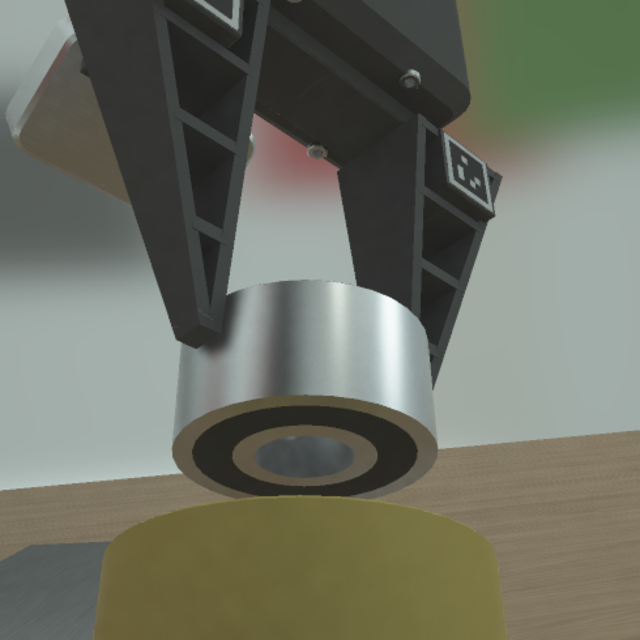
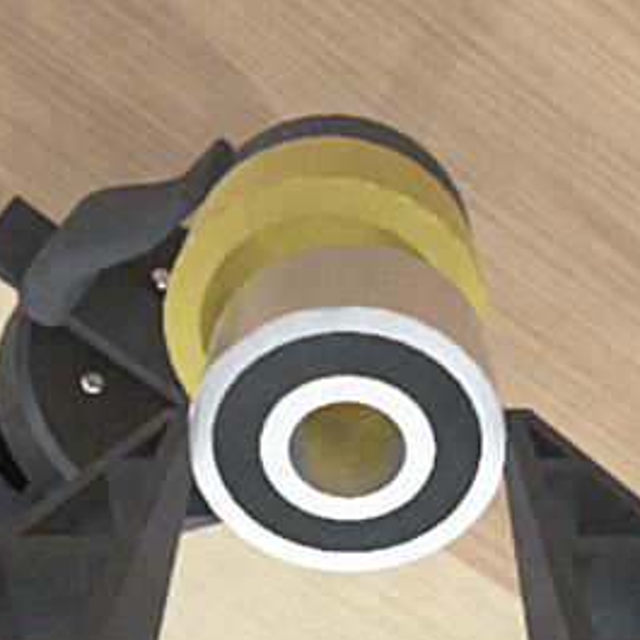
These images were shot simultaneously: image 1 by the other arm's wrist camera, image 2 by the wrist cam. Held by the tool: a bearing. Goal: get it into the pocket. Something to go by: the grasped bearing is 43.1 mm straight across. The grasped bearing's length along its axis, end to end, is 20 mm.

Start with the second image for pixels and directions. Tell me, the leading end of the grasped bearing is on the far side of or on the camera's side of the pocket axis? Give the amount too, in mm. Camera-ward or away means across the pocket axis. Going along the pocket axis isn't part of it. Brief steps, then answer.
The second image: leading end at [350, 374], pocket at [326, 335]
The first image: leading end at [304, 457], pocket at [300, 568]
Let g be the gap along the axis, d the offset away from the second image's camera, and s the offset to the right in the second image
s ≈ 4.3 mm
In the second image it looks 5.6 mm out along the axis: 0.47 g + 0.88 d - 0.02 s = 5.6
In the first image it looks 17.3 mm out along the axis: 0.95 g + 0.24 d - 0.18 s = 17.3
Solving: g = 20.1 mm, d = -4.3 mm
Answer: 4.3 mm to the camera's side
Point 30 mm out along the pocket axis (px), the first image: [300, 386]
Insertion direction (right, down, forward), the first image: [0.00, 0.83, -0.56]
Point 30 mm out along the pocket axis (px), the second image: [318, 432]
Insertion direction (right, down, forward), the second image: [0.00, -0.55, 0.84]
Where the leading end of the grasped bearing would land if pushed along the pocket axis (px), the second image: [353, 315]
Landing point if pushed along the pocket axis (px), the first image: [305, 580]
